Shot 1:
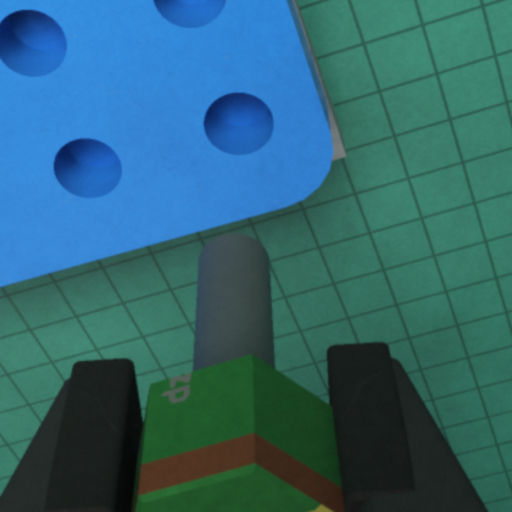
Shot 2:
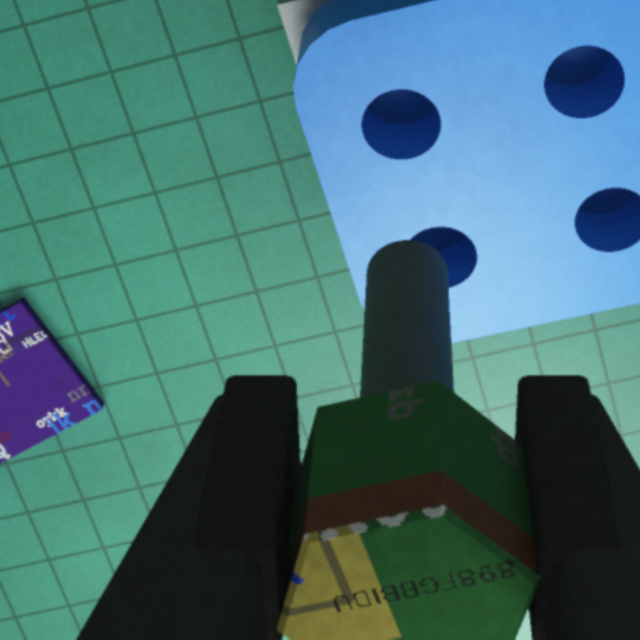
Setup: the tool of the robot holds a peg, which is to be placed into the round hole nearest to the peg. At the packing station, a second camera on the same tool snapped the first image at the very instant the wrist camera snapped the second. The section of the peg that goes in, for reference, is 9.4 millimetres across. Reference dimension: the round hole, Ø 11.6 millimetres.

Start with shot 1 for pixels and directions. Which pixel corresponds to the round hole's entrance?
[238, 124]
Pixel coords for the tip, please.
[234, 263]
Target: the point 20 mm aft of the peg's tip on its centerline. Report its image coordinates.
[234, 363]
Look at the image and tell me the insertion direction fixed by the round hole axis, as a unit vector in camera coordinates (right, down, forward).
[0.02, -0.44, 0.90]
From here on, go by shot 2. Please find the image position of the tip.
[407, 274]
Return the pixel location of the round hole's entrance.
[401, 125]
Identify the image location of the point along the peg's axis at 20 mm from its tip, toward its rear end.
[407, 389]
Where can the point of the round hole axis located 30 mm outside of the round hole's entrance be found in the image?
[404, 240]
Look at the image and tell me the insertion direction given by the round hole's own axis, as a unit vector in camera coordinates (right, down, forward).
[-0.02, -0.45, 0.89]
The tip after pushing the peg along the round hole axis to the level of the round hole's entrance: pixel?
[402, 118]
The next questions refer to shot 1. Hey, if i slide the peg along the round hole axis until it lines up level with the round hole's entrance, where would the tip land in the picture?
[238, 129]
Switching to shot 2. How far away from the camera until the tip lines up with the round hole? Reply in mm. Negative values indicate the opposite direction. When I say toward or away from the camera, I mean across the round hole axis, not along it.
1
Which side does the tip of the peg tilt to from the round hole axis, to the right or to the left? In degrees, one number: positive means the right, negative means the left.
1
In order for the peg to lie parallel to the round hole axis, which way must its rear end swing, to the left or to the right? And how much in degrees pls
1° right
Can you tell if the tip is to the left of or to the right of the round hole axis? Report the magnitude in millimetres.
0 mm
